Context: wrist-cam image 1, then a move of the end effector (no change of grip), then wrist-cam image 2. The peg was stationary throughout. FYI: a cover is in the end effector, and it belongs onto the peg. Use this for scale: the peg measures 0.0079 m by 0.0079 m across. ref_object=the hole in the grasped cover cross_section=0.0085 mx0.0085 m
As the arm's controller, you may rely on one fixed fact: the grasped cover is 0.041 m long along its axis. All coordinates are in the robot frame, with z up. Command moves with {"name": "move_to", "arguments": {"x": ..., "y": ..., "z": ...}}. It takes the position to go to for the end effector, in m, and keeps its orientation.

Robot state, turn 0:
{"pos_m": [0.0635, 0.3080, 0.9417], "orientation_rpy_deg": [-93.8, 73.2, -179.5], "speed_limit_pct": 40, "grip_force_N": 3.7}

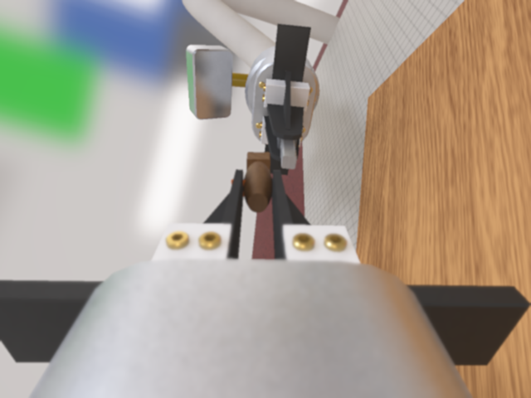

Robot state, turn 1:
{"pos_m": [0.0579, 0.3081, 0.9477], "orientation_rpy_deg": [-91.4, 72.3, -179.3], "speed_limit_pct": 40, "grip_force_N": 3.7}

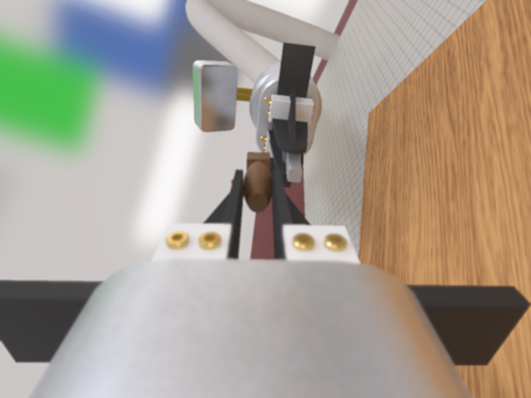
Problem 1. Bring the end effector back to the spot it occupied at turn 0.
{"name": "move_to", "arguments": {"x": 0.0635, "y": 0.3080, "z": 0.9417}}

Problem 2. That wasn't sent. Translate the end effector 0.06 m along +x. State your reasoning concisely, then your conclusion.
Now at [0.0579, 0.3081, 0.9477]
Move by [0.0600, 0.0000, 0.0000]
x: 0.0579 + 0.0600 = 0.1179
y: 0.3081 + 0.0000 = 0.3081
z: 0.9477 + 0.0000 = 0.9477
Answer: {"name": "move_to", "arguments": {"x": 0.1179, "y": 0.3081, "z": 0.9477}}
